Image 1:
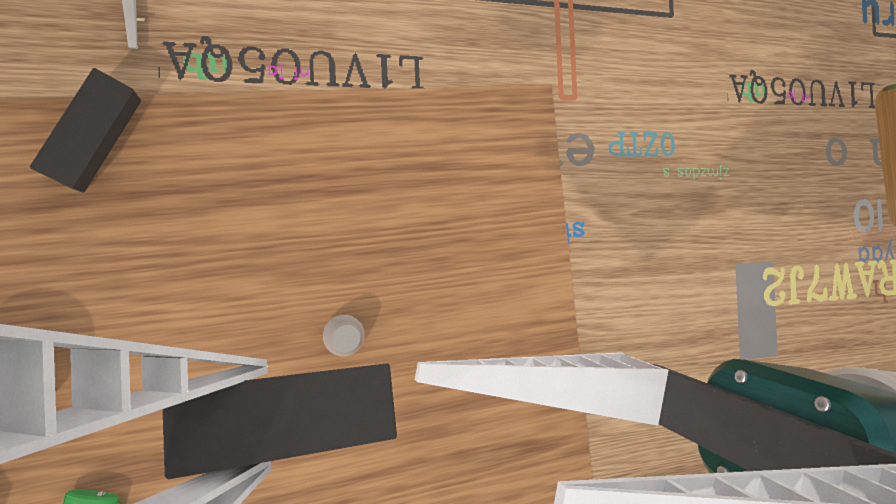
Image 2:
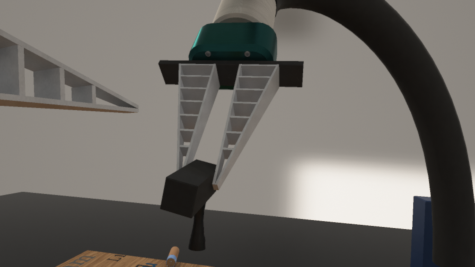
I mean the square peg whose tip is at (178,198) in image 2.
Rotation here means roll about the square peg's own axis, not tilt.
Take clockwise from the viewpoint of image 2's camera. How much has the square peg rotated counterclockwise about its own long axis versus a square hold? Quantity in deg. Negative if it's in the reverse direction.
-11
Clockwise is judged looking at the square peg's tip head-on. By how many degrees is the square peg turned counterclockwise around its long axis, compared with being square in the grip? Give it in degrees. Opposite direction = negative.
-11
